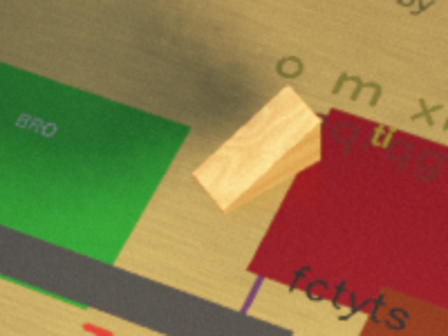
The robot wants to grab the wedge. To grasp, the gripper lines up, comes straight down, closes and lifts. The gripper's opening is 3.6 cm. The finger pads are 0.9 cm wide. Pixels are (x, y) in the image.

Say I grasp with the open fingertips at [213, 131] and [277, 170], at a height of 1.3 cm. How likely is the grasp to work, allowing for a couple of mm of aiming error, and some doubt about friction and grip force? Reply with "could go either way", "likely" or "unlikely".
could go either way
